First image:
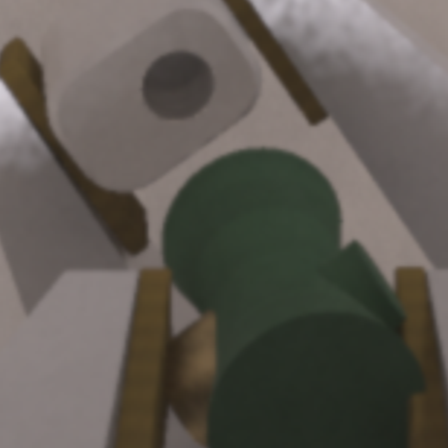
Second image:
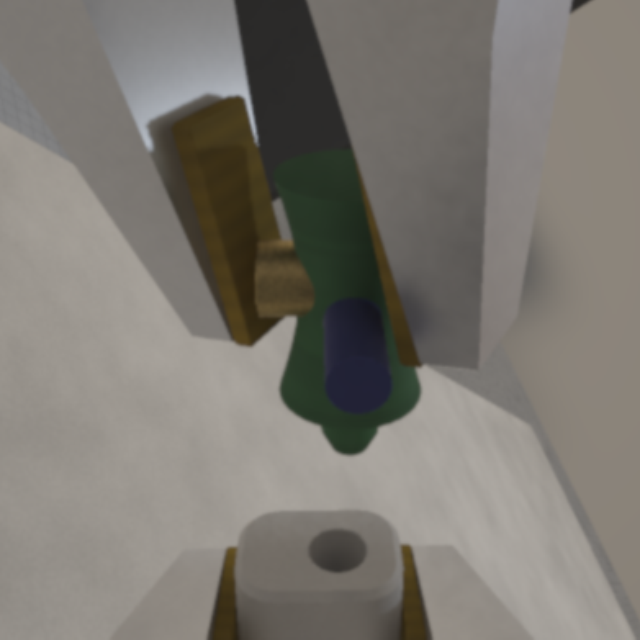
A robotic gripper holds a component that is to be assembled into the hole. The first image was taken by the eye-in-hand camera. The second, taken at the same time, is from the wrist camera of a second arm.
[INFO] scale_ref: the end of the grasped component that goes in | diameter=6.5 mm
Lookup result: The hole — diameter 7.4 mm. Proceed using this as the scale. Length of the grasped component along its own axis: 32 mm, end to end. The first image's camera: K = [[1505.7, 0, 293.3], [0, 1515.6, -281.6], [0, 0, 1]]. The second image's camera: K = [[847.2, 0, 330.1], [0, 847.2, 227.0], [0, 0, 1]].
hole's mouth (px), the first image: [178, 86]
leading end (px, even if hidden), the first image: [237, 191]
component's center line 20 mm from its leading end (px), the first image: [282, 315]
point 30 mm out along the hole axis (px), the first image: [227, 237]
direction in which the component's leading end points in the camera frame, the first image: [-0.21, -0.17, 0.96]
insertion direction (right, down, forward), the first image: [-0.21, -0.17, 0.96]
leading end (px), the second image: [349, 443]
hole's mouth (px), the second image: [337, 549]
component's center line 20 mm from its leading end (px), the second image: [351, 286]
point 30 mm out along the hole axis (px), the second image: [338, 341]
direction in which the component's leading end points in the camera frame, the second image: [0.00, 0.92, 0.39]
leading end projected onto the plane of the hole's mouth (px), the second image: [348, 569]
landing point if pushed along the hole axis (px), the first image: [206, 103]

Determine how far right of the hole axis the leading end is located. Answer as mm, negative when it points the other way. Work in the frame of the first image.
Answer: 2

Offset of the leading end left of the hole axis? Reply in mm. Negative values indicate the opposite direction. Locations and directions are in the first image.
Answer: -2

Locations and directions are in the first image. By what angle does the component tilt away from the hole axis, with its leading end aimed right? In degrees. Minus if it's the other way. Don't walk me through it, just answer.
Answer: 0

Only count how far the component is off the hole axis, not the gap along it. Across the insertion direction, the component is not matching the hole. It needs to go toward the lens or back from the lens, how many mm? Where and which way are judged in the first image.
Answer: Toward the lens, 3 mm.

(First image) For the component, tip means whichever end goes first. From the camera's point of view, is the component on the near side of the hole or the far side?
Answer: The far side.
